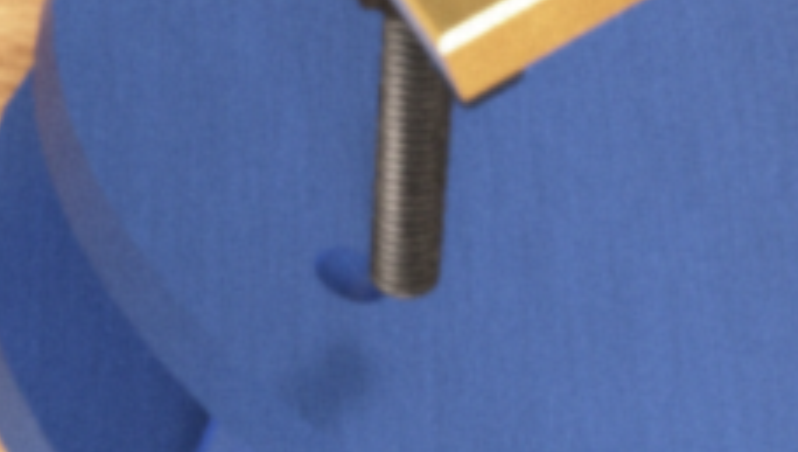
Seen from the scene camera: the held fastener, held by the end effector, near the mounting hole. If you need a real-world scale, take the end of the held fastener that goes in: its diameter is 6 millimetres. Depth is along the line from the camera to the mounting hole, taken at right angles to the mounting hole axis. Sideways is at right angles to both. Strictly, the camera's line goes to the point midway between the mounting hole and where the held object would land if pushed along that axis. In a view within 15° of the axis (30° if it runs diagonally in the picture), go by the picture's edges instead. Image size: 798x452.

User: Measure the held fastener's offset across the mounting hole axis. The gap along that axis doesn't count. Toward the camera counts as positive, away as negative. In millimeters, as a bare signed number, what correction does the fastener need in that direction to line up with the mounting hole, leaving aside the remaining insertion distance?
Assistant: -4
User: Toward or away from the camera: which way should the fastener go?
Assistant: Away from the camera
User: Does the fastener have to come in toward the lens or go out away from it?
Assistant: out
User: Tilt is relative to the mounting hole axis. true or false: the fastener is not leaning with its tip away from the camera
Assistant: false
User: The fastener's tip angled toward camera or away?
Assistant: away
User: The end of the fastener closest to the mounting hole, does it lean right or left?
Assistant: It leans right.
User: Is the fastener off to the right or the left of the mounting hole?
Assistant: It's off to the right.
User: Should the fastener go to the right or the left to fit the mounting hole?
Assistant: It should go to the left.
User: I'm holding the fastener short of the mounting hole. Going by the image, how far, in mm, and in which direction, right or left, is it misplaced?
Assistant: 4 mm, right
